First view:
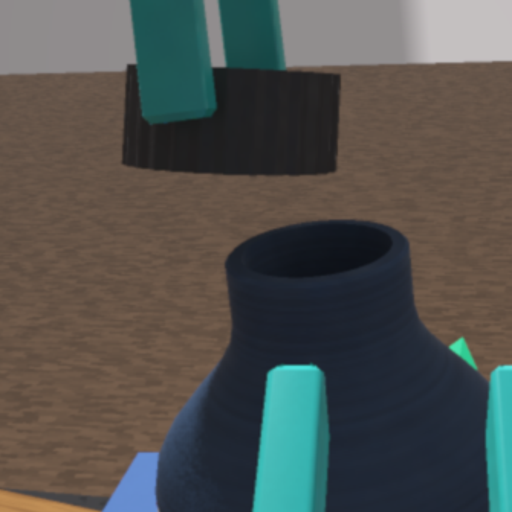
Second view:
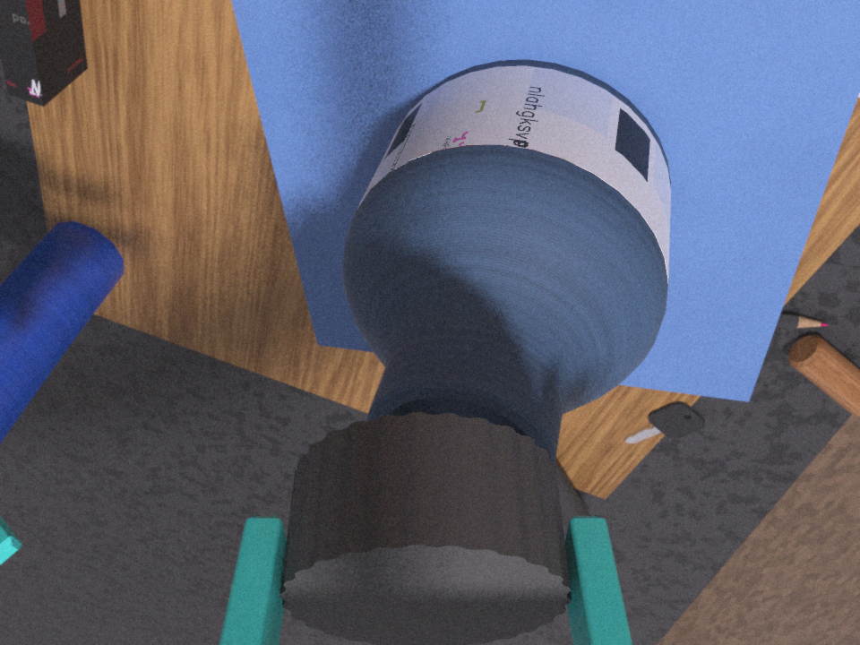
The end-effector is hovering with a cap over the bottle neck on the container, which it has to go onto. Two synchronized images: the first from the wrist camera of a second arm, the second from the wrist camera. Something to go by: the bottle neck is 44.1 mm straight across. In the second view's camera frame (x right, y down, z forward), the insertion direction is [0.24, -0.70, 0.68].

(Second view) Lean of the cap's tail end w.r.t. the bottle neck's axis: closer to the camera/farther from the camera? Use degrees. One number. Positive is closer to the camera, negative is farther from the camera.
-3
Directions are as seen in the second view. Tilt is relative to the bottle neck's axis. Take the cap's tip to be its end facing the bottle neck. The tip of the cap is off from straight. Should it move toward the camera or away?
away
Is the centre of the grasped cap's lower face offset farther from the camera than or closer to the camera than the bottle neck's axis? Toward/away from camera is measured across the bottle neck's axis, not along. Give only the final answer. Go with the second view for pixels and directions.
Closer
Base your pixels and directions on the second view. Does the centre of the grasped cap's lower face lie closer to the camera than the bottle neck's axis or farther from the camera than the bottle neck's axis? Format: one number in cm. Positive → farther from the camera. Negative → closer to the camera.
-1.79
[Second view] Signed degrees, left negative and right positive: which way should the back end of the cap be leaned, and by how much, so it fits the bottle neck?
-14°
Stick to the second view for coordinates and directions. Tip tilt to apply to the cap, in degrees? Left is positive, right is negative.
-14°
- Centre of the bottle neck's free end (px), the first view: (317, 248)
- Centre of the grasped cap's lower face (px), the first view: (230, 167)
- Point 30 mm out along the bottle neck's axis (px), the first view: (304, 127)
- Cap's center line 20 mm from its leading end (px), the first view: (234, 82)
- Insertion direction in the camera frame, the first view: [0.08, 0.98, 0.20]
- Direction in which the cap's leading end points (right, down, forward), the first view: [-0.05, 1.00, -0.02]
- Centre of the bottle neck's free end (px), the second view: (457, 449)
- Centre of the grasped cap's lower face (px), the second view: (425, 482)
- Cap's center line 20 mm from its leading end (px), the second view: (425, 586)
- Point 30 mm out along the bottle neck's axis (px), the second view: (426, 569)
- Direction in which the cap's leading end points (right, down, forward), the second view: [0.00, -0.77, 0.63]
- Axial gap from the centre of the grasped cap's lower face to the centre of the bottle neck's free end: 2.16 cm
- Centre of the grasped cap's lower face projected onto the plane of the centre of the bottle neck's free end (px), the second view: (449, 397)
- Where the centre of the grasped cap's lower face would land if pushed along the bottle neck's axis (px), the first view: (240, 253)
